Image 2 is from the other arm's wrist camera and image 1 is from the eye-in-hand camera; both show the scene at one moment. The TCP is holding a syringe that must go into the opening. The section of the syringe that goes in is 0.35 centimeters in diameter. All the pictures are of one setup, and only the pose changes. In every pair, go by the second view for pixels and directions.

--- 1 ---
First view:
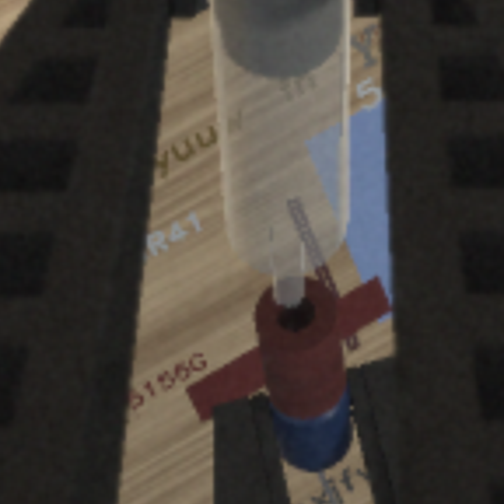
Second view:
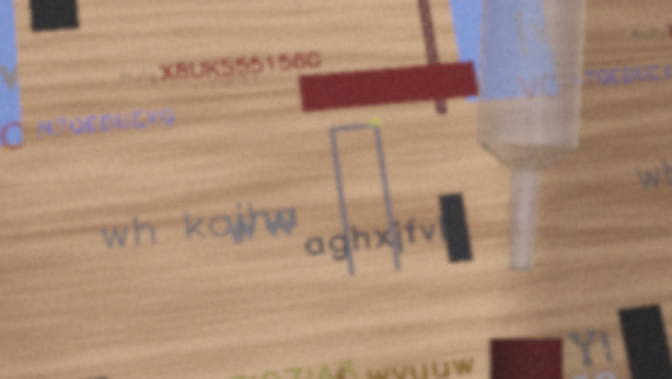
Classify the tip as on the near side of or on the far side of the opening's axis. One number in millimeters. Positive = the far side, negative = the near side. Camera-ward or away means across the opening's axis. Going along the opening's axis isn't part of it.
-3.0
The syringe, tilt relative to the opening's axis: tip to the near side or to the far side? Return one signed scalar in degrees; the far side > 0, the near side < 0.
7
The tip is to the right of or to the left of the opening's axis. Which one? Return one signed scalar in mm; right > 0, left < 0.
-0.7
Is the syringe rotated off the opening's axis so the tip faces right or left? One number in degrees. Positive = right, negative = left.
-3

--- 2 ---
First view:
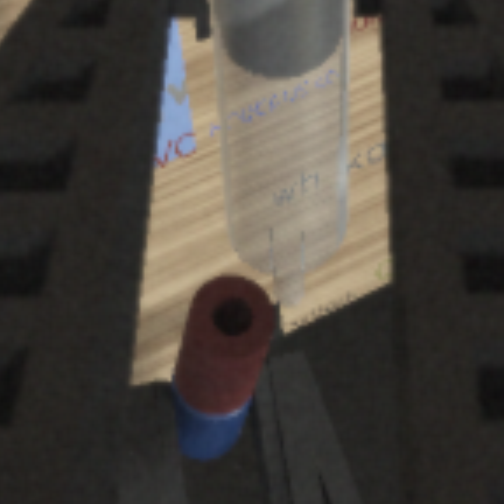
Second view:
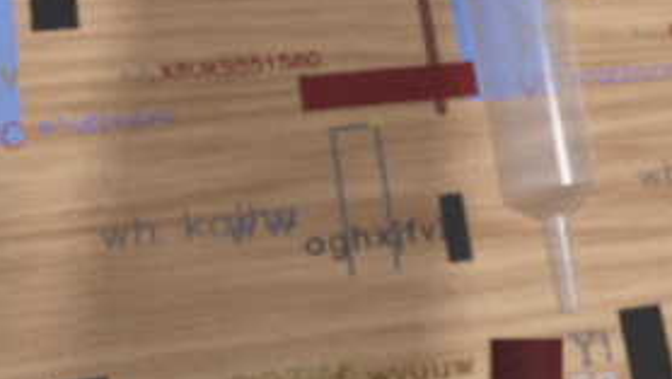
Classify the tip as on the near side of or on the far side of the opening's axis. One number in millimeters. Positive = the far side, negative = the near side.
-0.4
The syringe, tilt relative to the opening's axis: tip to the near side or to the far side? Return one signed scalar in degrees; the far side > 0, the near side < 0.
-3
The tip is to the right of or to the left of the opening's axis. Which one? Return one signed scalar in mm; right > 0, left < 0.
5.4
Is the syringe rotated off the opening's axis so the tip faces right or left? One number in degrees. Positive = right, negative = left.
10

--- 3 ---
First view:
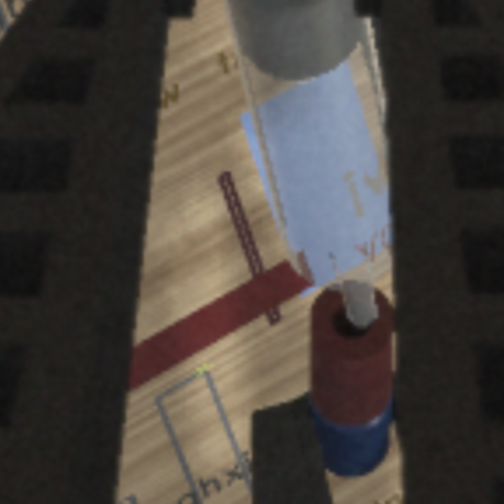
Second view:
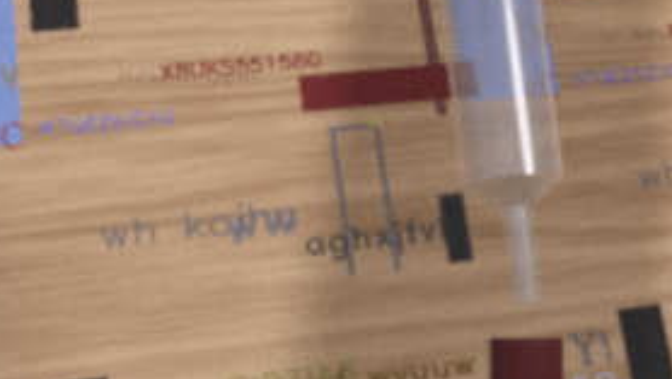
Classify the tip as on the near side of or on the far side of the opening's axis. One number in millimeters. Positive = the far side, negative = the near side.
-2.2
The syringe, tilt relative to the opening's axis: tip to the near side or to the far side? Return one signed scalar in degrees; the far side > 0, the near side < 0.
0
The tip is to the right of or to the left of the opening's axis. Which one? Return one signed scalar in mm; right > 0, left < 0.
0.3
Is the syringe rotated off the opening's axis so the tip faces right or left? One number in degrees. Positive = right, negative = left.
7

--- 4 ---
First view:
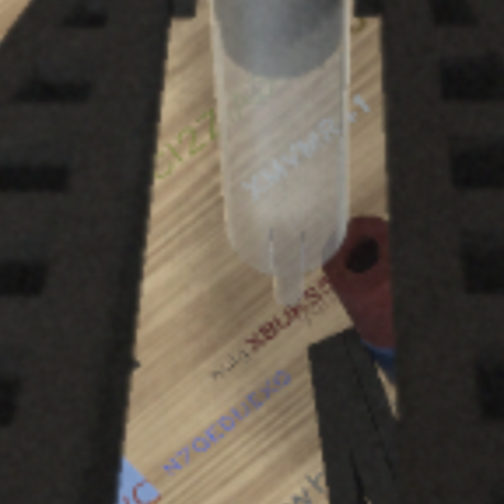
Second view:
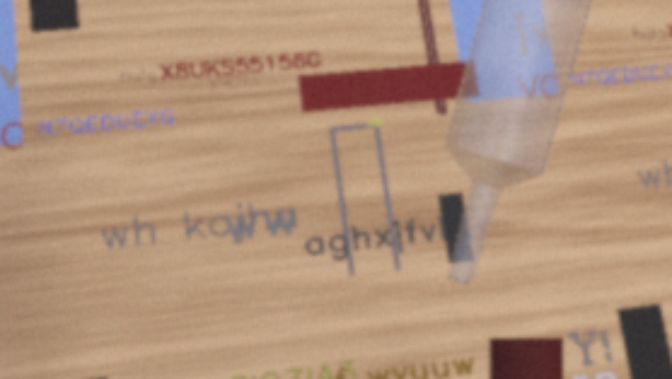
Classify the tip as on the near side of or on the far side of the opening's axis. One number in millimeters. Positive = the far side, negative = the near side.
-4.5
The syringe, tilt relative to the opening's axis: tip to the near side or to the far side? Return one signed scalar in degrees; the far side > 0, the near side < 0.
6
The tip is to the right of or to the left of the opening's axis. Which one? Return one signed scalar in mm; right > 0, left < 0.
-7.7
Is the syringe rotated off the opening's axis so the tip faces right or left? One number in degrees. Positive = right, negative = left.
-16

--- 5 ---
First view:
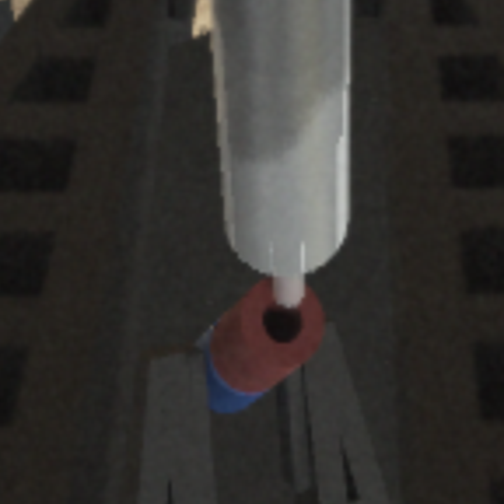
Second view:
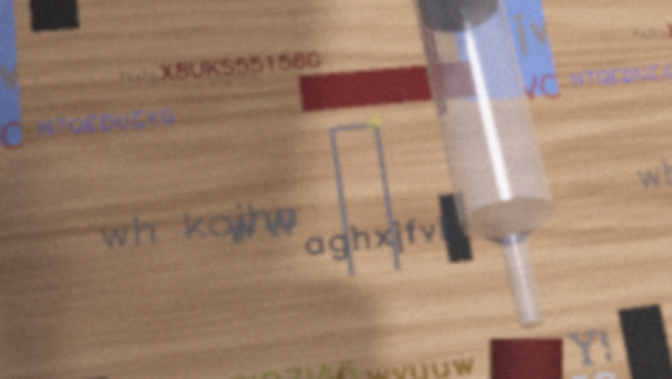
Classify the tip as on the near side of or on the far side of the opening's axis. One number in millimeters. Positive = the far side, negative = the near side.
2.1
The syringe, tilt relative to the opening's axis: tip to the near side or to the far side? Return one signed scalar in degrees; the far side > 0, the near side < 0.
-18
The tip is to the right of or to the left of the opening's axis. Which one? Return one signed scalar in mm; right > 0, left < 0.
0.7
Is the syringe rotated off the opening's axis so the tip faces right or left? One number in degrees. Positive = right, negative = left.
12
